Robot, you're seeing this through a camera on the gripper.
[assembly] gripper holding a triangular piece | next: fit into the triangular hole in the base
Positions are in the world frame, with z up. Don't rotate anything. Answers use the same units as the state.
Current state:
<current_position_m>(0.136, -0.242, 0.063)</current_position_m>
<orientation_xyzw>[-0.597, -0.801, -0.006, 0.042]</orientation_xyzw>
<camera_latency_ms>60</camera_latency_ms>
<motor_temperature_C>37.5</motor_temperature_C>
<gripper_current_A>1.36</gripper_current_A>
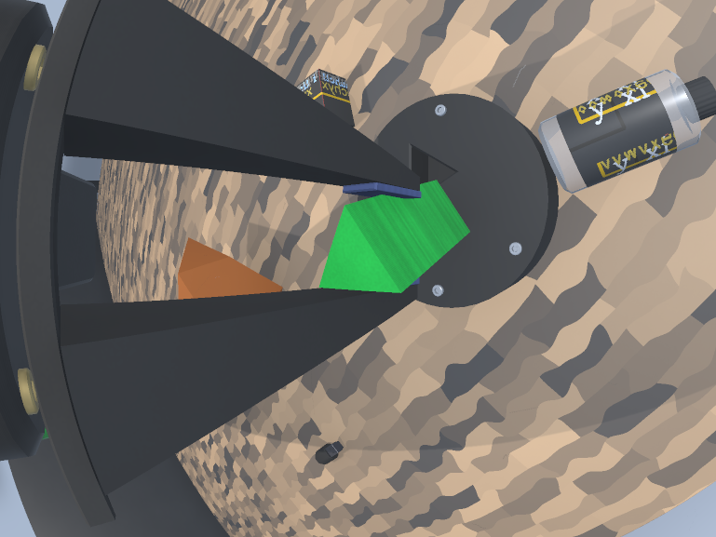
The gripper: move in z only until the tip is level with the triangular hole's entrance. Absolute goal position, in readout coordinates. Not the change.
(0.136, -0.242, 0.058)
